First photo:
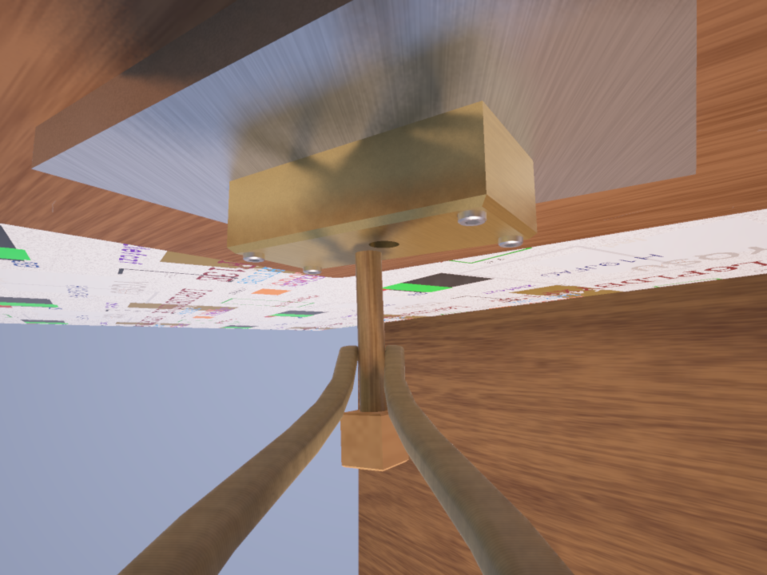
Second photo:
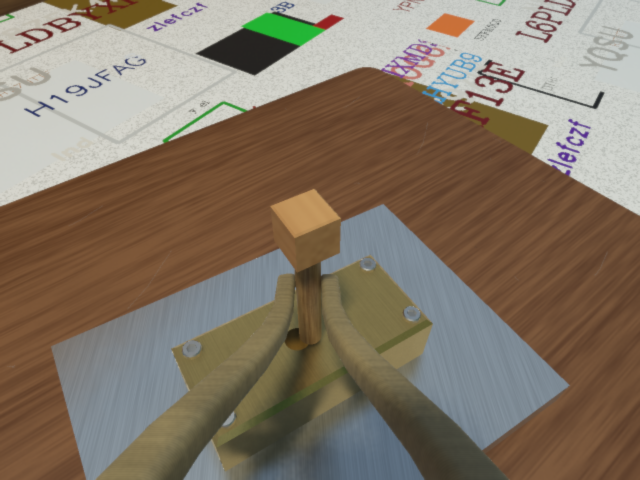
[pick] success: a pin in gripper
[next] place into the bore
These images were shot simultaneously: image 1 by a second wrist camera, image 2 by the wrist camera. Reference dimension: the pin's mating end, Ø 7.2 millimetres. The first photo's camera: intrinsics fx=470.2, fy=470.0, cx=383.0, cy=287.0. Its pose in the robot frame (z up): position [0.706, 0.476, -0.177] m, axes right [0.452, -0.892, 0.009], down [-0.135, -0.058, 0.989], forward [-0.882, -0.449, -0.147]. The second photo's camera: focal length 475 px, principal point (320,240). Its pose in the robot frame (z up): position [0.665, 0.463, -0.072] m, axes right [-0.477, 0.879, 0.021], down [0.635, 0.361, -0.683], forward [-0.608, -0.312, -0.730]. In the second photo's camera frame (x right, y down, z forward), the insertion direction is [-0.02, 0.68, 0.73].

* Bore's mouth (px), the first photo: (384,244)
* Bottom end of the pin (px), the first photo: (368,253)
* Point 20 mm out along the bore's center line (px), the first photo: (384,318)
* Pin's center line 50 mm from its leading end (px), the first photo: (374,444)
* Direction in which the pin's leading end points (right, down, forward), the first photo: [-0.04, -0.99, 0.15]
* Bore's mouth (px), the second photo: (297,339)
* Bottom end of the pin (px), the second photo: (310,334)
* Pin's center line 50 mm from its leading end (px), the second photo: (305,225)
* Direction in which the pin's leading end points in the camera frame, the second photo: [0.01, 0.68, 0.73]
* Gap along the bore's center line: 2.4 mm
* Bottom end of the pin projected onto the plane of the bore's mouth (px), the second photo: (310,338)
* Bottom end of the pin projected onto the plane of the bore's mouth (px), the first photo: (368,245)
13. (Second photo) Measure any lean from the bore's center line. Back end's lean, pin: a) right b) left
b
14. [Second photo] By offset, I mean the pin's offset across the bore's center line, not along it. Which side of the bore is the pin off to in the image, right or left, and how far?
Right, 4.3 mm
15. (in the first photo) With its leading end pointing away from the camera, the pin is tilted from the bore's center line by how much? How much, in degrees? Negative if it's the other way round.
0.1
